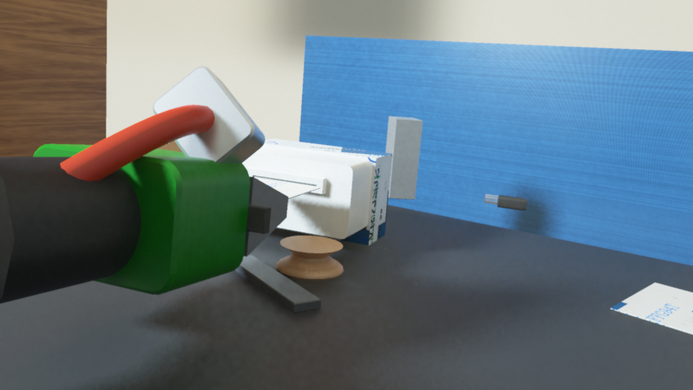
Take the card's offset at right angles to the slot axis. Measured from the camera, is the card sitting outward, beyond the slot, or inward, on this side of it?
Inward
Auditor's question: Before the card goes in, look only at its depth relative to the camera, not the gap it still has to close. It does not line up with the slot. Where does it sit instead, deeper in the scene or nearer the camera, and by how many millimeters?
Nearer the camera, 10 mm
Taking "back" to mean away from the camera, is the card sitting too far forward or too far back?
too far forward
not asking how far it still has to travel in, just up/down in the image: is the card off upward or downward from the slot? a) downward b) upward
a
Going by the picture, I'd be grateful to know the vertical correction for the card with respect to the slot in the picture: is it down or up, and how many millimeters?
Up, 2 mm
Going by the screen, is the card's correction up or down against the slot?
The correction is up on the screen.
